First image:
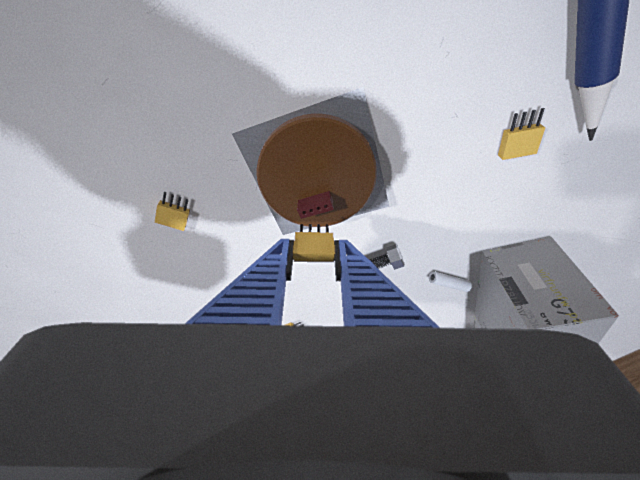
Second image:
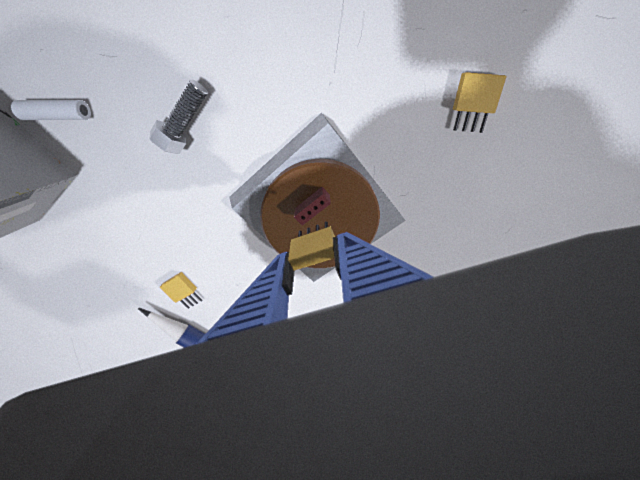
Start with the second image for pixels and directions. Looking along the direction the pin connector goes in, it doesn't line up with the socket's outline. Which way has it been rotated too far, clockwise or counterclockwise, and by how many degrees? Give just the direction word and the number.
clockwise 19.5
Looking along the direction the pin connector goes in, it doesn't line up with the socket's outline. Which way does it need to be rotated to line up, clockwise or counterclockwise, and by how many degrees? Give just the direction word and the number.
counterclockwise 19.5
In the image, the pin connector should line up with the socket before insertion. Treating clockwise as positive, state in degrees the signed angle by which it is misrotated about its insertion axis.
+19.5°
